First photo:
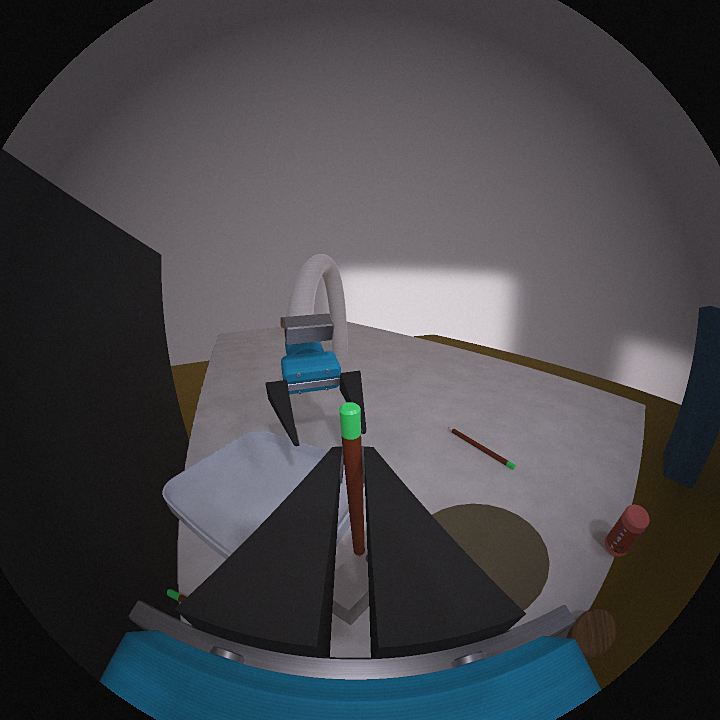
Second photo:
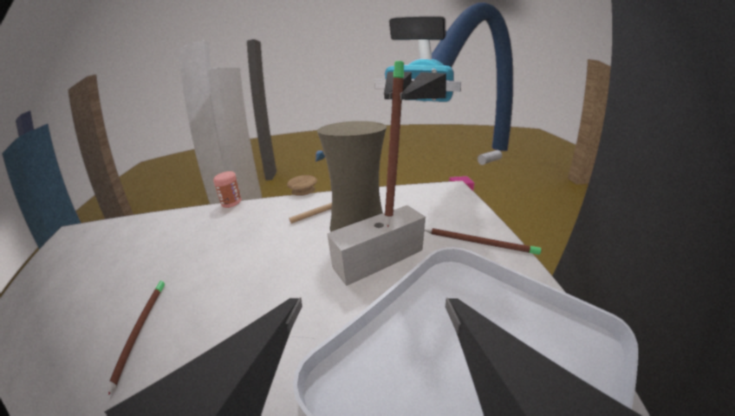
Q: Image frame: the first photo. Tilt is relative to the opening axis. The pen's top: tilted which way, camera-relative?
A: Toward the camera.
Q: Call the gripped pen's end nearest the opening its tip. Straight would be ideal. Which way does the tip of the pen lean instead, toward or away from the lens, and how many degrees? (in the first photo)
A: Away from the lens, 9°
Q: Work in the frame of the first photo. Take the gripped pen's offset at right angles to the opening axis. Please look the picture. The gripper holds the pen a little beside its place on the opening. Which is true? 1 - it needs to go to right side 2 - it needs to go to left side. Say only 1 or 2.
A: 1
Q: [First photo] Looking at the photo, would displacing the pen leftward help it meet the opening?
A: No
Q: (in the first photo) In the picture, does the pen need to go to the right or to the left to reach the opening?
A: It needs to go to the right.
